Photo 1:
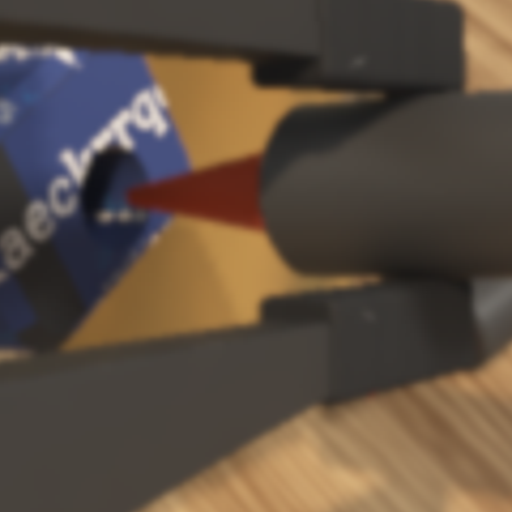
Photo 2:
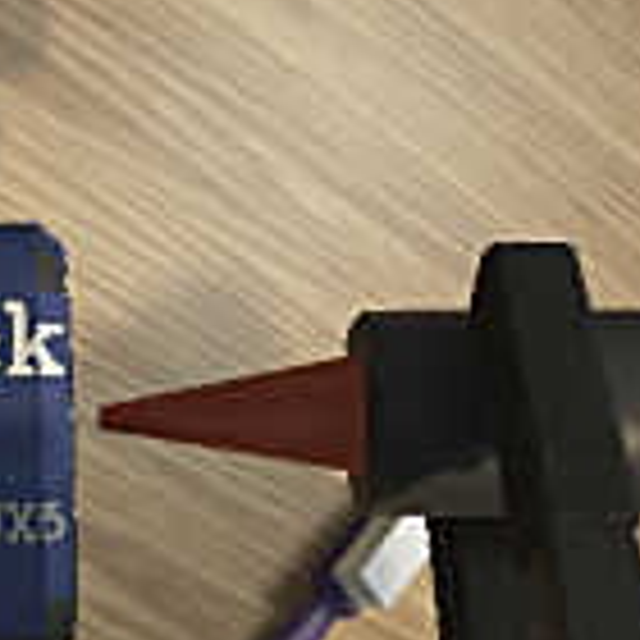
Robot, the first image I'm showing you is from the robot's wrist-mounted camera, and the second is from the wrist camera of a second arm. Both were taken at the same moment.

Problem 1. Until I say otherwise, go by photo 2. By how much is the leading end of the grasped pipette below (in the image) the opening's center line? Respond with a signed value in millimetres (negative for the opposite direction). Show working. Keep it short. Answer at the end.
Tip at (98, 418), opening at (73, 418)
Gap along the axis ≈ 2.5 mm
Pushed straight in, it lands at (73, 418)
Its miss has a component of 0.0 px down in the image
Scale that way ≈ 10.33 px/mm
Offset = 0.0 / 10.33 = 0.0 mm
Answer: 0.0
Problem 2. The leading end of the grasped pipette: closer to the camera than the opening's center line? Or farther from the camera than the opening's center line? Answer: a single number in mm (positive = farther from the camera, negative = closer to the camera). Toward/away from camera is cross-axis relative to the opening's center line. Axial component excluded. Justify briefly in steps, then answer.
Photo 2: tip at (98, 418), opening at (73, 418)
Photo 1: tip at (131, 197), opening at (116, 197)
Let g be the gap along the axis, d the offset away from photo 2's camera, and s the offset downward in photo 2
s ≈ 0.0 mm
In photo 2 it looks 2.5 mm out along the axis: 1.0 g + 0.01 d = 2.5
In photo 1 it looks 0.0 mm across the axis (down is positive): 0.82 d + 0.57 s = 0.0
Solving: g = 2.5 mm, d = 0.0 mm
Answer: 0.0
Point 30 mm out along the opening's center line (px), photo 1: (316, 190)
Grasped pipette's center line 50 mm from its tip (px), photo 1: (496, 184)
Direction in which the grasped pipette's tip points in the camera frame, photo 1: [-0.80, -0.01, 0.60]
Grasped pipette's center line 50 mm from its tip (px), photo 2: (588, 411)
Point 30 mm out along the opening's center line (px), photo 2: (374, 413)
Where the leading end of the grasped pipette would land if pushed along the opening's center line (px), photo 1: (116, 197)
